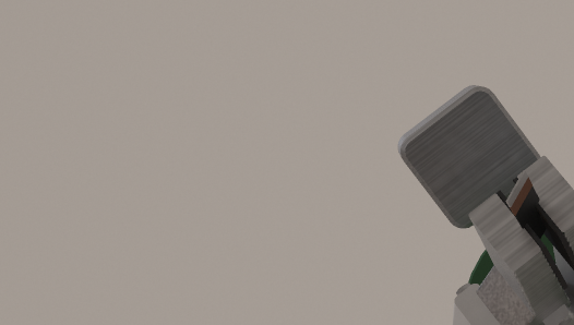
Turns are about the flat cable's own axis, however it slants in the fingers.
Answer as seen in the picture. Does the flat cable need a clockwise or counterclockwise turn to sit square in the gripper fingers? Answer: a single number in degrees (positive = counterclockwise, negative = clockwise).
-23
